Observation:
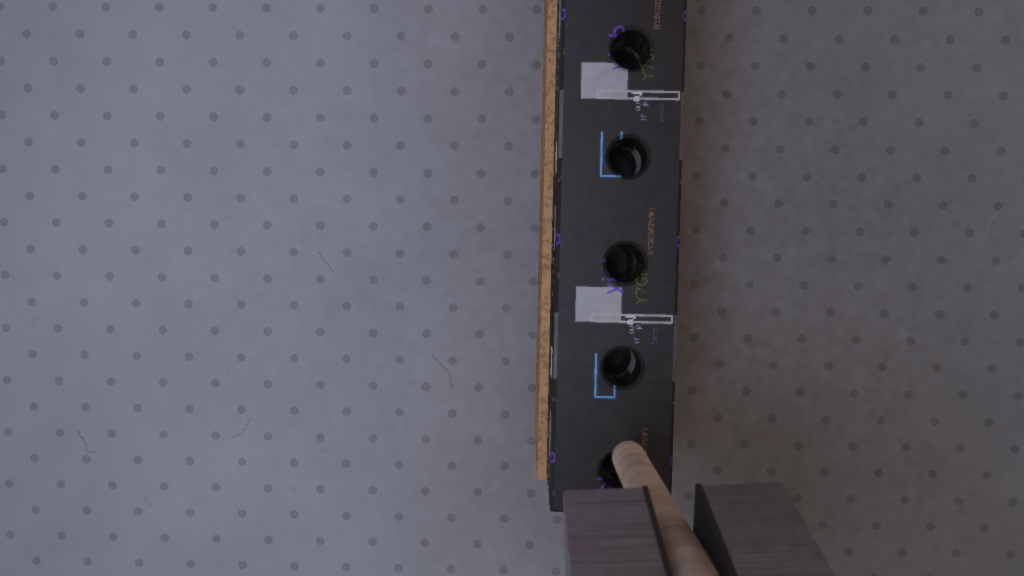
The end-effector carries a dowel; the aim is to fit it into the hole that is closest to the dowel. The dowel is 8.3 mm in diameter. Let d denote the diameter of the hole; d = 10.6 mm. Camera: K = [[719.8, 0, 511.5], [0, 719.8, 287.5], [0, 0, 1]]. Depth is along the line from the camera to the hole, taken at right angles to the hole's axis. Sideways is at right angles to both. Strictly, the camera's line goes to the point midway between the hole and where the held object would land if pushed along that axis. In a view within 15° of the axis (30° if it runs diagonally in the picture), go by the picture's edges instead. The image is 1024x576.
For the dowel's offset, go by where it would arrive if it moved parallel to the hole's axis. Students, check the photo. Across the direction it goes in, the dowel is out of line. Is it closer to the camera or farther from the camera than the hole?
Closer
